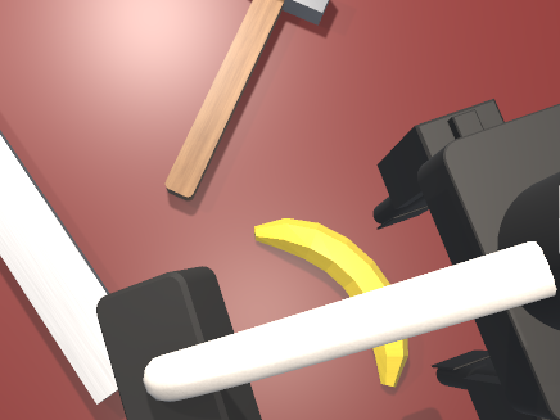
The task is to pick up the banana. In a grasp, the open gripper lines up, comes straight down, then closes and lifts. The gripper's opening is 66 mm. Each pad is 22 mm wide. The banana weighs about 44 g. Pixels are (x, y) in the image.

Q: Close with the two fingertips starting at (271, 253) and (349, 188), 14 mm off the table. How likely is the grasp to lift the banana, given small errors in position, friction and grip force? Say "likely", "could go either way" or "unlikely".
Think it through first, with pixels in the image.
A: Way in: clear.
The fingers overlap it by 8 mm from their tips.
They meet a corner or a slope.
That's too steep for friction to hold.
Answer: unlikely
